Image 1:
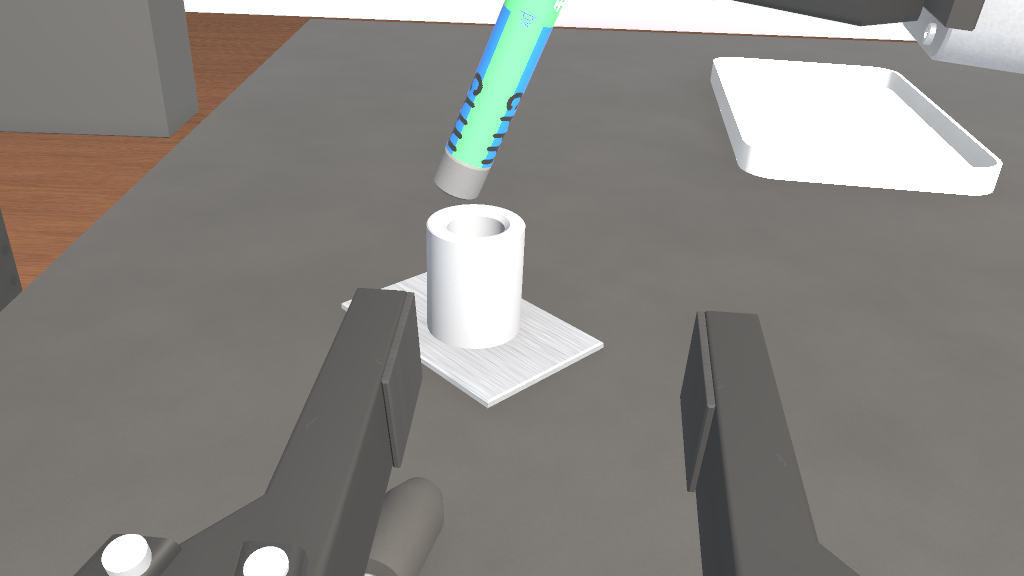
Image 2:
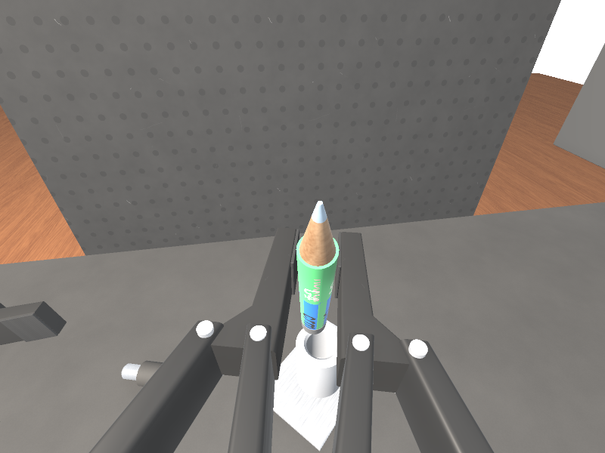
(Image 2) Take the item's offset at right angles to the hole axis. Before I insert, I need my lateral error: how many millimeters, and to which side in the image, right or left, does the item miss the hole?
5.5 mm, left

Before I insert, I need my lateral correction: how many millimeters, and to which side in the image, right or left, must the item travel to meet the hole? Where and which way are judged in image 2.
5.5 mm, right

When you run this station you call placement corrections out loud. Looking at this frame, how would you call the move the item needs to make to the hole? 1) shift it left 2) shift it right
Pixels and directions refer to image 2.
2

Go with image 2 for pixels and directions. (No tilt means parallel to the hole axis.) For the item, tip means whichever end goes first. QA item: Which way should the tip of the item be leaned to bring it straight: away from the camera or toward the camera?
The tip should be leaned 21° toward the camera.

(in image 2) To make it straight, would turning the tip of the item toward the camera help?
Yes

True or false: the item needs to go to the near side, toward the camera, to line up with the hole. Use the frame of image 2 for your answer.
True

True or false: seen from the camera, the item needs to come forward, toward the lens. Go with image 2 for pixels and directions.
True

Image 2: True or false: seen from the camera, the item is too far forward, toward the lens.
False
